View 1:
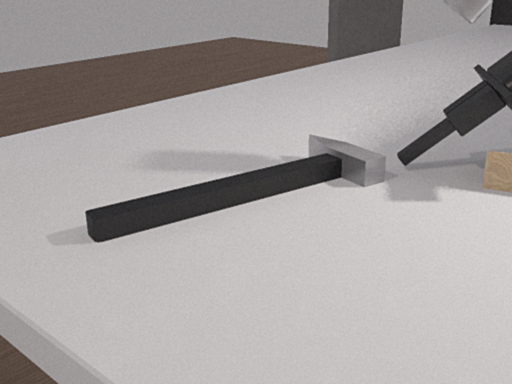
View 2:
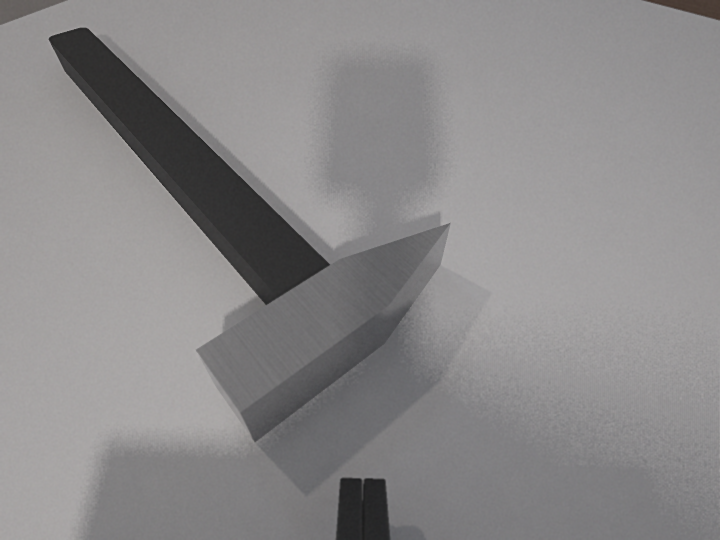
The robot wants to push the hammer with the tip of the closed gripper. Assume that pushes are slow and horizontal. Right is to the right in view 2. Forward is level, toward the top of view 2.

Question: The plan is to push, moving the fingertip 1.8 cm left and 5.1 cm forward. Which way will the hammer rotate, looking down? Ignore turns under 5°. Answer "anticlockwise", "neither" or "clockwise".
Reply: neither
